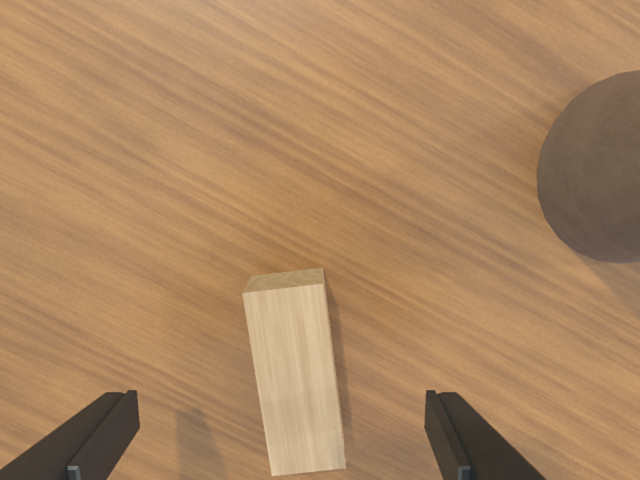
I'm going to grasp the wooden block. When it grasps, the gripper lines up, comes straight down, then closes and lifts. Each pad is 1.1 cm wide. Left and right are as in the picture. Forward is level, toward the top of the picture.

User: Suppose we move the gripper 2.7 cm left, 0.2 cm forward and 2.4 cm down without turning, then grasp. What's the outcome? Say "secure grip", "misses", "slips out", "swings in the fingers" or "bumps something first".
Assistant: bumps something first

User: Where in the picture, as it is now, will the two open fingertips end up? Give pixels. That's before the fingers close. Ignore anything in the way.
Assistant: [80, 356] and [317, 356]

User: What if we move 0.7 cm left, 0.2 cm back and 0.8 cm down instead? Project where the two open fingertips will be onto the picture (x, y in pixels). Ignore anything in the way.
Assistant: [123, 398] and [390, 398]

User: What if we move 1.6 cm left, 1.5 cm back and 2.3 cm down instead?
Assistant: [120, 409] and [354, 410]

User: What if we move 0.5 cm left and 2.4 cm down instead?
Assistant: [152, 364] and [389, 364]

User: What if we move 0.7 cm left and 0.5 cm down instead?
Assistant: [120, 397] and [393, 397]
